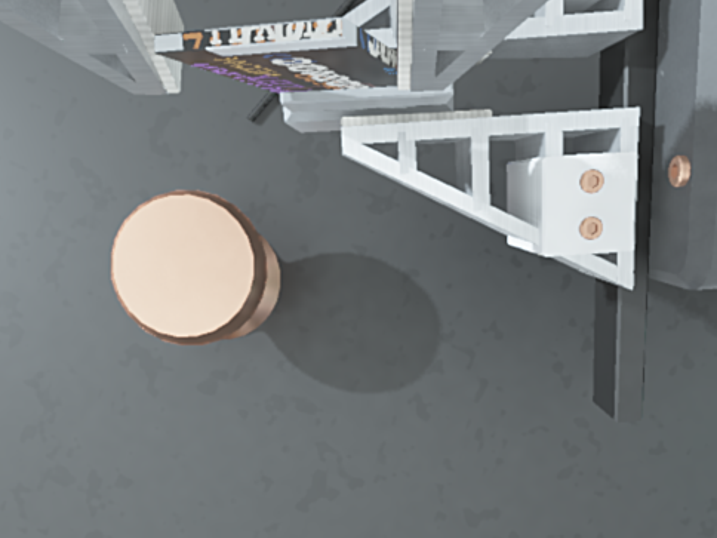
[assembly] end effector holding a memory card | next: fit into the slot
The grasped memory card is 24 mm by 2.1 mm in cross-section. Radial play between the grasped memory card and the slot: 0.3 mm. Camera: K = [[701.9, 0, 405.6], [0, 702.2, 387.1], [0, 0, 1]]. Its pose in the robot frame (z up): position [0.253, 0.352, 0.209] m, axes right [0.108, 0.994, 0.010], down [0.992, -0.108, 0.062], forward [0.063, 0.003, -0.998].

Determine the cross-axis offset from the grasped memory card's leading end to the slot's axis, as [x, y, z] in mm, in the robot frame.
[-0.7, 2.7, 0.2]
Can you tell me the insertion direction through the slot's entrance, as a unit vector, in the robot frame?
[-0.22, 0.00, -0.98]
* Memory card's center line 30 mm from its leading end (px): (253, 39)
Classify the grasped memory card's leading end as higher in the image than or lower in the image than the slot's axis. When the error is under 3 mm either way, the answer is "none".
none
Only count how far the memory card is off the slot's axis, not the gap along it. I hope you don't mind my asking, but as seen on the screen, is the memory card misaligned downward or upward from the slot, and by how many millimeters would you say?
Downward, 1.0 mm
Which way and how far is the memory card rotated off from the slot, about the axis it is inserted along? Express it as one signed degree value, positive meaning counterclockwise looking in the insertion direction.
-2°
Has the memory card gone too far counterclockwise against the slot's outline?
No
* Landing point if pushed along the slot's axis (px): (349, 85)
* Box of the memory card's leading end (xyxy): [277, 69, 423, 93]
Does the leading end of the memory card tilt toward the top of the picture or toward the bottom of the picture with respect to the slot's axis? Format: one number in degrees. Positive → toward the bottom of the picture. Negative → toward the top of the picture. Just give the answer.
1
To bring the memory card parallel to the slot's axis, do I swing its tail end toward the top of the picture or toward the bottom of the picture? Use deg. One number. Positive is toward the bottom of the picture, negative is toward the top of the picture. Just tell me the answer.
1
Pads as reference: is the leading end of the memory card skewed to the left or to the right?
Right
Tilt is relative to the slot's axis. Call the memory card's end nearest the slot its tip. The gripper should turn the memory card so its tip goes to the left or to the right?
So the tip goes to the left.
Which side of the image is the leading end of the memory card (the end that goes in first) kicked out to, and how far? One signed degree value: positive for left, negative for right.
-19°
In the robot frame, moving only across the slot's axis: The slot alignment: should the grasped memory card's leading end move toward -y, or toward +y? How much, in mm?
+y, 2.7 mm
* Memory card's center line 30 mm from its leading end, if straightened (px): (336, 45)
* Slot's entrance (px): (366, 79)
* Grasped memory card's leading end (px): (348, 81)
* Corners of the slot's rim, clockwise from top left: (288, 74), (441, 66), (442, 83), (290, 92)
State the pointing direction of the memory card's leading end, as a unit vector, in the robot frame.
[-0.15, 0.32, -0.94]
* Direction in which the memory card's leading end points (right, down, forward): [0.29, -0.24, 0.93]
